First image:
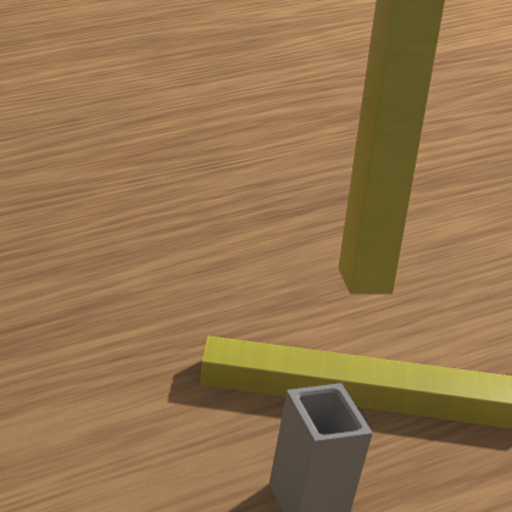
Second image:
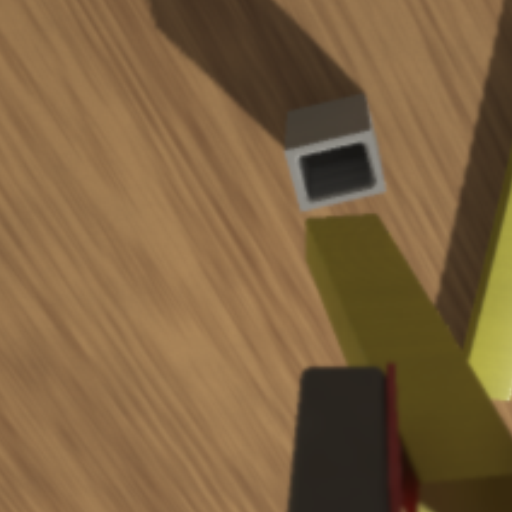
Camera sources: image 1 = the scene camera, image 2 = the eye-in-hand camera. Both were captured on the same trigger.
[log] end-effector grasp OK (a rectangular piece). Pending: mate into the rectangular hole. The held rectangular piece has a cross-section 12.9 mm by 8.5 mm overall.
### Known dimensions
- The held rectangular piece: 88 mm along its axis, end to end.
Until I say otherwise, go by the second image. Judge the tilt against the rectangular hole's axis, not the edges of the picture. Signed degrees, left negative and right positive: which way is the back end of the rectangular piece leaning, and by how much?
+8°
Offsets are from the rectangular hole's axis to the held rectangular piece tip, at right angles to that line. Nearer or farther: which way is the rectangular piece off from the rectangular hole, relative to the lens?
Farther
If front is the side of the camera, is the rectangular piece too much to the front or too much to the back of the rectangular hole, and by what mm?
Too much to the back, 1.3 mm.
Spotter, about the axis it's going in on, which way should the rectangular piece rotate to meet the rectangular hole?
Counterclockwise
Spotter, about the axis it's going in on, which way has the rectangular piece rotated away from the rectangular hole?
Clockwise
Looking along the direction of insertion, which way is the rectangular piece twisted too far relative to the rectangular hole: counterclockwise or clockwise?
clockwise
